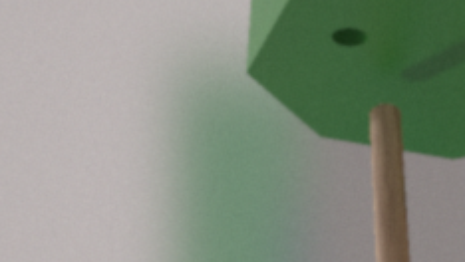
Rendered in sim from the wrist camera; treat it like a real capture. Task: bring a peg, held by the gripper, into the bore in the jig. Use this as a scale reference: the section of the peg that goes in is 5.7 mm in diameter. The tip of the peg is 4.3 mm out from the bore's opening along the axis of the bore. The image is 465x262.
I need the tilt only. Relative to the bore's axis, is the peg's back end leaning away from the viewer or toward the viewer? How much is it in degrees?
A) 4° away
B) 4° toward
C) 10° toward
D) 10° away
C

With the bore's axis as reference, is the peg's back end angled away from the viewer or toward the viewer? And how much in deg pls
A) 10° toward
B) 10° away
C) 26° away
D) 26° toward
A

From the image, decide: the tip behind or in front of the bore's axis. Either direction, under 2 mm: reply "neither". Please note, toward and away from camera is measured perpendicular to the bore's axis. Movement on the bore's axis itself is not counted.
Behind

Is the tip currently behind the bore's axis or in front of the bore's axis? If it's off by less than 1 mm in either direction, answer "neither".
Behind

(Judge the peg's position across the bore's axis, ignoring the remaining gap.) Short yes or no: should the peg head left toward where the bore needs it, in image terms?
Yes

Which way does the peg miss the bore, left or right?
right

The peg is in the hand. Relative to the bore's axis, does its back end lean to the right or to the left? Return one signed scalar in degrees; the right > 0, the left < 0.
3
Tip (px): (385, 109)
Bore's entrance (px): (349, 37)
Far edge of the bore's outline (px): (349, 46)
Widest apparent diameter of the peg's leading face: 21 px
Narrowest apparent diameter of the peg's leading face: 13 px
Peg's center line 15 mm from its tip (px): (388, 178)
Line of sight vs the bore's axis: 60°
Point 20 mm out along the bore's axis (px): (347, 145)
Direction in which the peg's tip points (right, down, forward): [-0.05, -0.84, 0.54]
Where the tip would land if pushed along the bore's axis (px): (385, 89)
